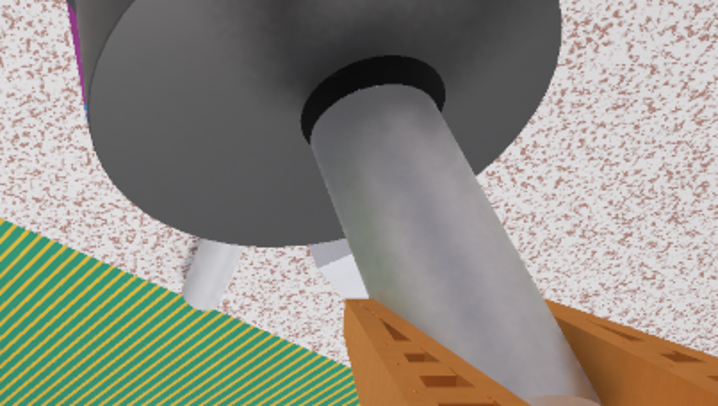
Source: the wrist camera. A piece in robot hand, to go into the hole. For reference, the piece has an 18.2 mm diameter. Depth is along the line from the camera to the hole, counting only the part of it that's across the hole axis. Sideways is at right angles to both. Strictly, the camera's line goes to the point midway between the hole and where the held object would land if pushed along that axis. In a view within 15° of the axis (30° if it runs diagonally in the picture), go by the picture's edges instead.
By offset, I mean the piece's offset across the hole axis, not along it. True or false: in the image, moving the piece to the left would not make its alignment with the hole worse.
False

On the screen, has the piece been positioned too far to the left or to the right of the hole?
It has been positioned too far to the left.

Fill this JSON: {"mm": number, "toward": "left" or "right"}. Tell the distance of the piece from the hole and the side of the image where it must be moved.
{"mm": 1, "toward": "right"}

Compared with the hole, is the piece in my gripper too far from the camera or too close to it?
It's too close to the camera.

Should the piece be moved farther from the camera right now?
Yes

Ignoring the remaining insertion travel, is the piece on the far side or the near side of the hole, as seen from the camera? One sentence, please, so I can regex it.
It is on the near side.

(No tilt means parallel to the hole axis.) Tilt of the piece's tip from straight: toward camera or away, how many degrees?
Toward, 3°
